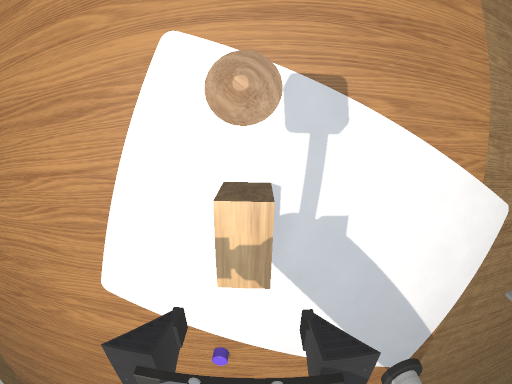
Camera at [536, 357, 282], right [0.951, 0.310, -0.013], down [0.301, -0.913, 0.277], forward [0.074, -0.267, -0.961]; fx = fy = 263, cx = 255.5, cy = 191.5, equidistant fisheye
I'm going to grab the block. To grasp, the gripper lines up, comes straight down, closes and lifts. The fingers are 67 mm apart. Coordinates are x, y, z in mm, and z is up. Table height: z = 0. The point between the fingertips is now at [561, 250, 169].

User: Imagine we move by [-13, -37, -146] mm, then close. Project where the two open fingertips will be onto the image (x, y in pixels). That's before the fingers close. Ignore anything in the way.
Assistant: [200, 248] and [259, 249]

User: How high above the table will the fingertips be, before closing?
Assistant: 23 mm

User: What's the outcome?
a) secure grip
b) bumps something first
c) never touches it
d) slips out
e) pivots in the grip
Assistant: b
